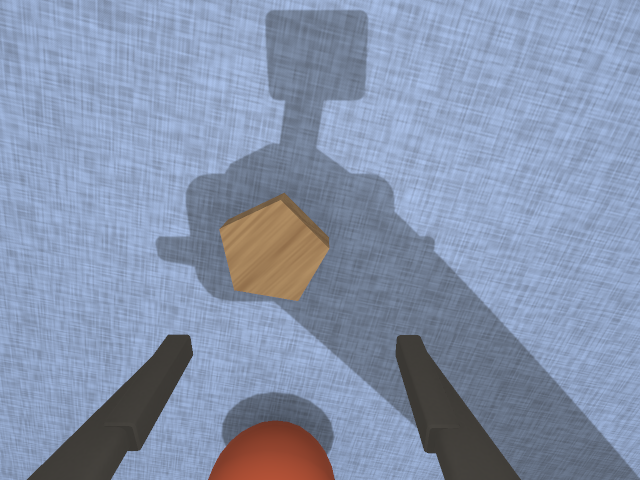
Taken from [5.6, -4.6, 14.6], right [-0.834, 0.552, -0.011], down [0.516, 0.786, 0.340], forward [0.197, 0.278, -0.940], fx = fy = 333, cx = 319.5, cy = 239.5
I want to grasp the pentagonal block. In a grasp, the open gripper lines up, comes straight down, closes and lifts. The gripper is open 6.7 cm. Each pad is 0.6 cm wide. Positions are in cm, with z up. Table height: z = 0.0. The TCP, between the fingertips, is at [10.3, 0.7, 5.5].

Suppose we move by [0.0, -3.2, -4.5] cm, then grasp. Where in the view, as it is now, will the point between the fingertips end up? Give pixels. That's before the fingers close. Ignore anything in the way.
[260, 226]

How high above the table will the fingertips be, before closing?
0.9 cm

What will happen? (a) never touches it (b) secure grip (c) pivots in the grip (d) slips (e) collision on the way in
b

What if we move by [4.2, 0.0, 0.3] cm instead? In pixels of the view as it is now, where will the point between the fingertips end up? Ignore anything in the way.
[193, 406]

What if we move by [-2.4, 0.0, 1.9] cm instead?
[363, 349]

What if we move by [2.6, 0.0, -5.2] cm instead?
[259, 302]

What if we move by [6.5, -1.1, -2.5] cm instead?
[160, 358]

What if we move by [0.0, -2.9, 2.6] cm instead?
[211, 326]
